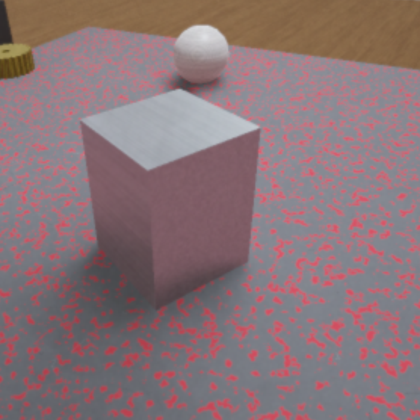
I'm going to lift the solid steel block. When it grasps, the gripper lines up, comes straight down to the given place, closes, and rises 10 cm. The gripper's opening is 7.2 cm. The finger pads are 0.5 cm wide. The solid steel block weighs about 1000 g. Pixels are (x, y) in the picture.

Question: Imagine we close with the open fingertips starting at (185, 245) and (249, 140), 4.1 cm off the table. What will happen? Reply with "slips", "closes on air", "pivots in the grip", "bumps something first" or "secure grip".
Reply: slips
